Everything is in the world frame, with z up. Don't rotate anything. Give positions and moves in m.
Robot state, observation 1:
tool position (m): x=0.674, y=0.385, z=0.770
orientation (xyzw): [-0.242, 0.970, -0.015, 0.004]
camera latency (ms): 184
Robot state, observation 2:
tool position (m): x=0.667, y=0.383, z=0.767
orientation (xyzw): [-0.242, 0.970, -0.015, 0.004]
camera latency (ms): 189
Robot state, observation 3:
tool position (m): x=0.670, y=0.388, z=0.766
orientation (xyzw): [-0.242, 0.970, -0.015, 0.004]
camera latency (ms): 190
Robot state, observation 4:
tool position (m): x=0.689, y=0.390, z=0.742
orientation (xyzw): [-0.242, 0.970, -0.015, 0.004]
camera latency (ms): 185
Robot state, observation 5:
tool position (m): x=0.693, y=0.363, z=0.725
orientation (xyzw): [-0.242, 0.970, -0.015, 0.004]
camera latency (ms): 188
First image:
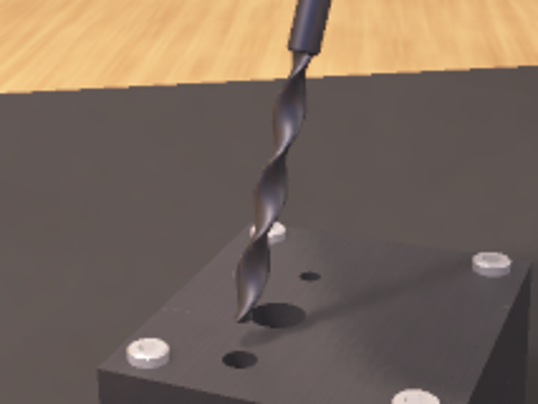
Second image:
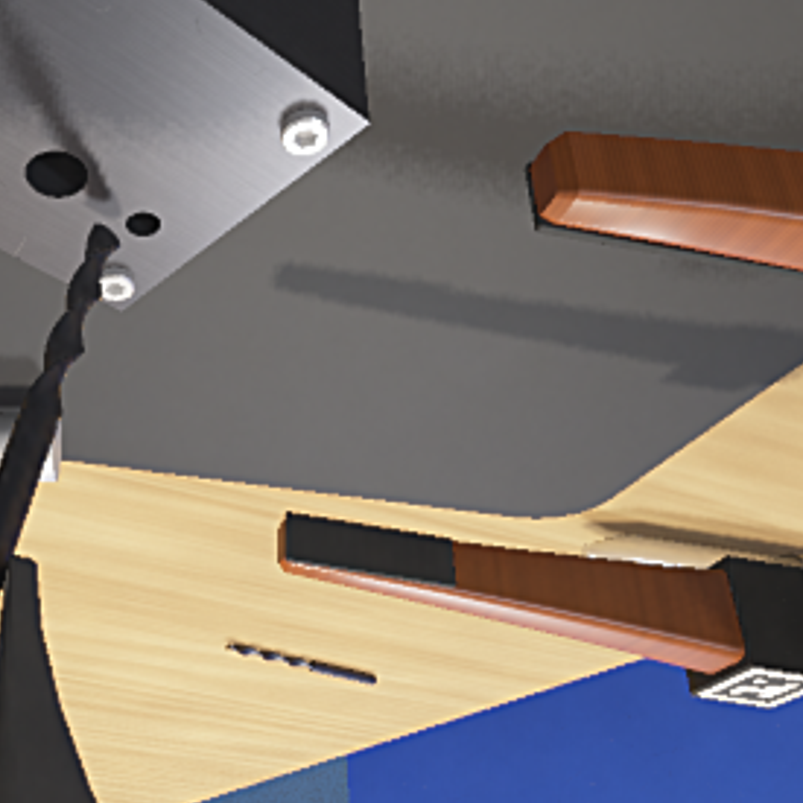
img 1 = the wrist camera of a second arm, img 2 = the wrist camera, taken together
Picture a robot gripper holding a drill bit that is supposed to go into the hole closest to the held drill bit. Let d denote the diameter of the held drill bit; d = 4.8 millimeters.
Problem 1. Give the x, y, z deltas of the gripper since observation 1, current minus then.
x=0.019, y=-0.022, z=-0.045

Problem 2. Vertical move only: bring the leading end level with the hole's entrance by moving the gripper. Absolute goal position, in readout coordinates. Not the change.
x=0.693, y=0.363, z=0.721
